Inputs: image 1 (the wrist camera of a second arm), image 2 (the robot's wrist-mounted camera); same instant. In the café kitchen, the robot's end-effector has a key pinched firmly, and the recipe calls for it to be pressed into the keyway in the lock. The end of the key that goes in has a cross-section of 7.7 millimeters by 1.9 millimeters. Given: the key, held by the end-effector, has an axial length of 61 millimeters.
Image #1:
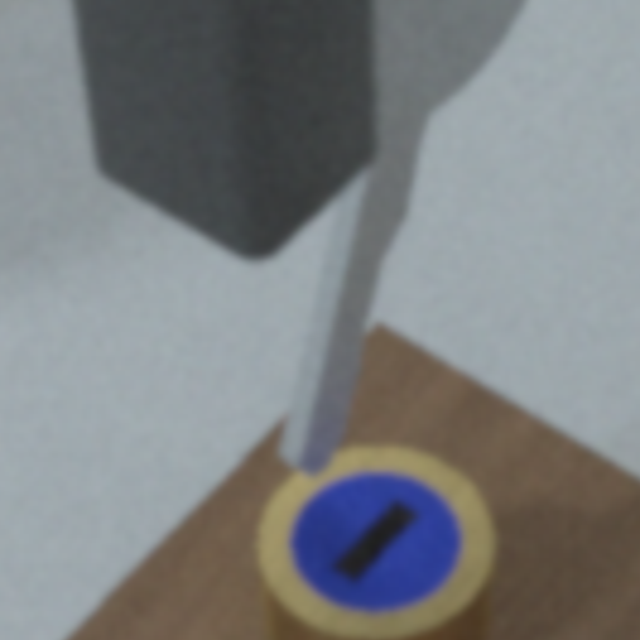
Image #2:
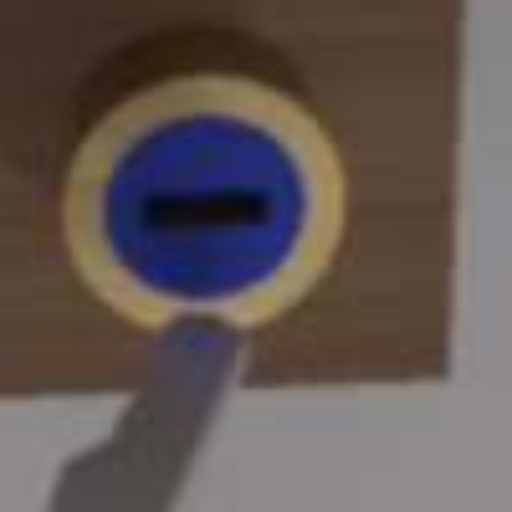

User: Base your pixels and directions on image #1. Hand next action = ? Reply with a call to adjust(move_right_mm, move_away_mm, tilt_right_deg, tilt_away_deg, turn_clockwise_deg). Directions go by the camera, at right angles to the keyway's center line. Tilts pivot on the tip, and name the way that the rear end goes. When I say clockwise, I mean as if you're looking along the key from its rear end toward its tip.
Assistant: adjust(4.8, -4.9, -12, -10, 0)
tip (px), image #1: (312, 466)
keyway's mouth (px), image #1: (375, 541)
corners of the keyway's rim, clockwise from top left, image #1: (395, 498), (421, 514), (355, 584), (329, 567)
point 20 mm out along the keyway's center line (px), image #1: (371, 381)
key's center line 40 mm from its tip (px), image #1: (413, 43)
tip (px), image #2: (199, 324)
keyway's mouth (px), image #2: (203, 208)
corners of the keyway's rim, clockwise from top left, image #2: (140, 193), (267, 187), (267, 224), (140, 229)
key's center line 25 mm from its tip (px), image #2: (118, 487)
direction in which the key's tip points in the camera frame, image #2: [0.27, -0.41, 0.87]
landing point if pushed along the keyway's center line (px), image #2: (195, 301)
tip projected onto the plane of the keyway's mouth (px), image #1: (313, 493)
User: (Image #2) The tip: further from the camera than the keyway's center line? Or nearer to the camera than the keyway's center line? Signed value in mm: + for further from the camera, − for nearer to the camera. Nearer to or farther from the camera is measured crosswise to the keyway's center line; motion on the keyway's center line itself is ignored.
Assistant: 6.6
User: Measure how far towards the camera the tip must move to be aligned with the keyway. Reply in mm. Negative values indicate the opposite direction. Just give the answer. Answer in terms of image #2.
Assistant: 6.6
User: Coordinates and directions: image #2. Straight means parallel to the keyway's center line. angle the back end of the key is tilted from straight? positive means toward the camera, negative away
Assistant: +6°
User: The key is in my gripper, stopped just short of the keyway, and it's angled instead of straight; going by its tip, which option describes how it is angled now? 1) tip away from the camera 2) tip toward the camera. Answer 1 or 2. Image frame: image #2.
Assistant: 1
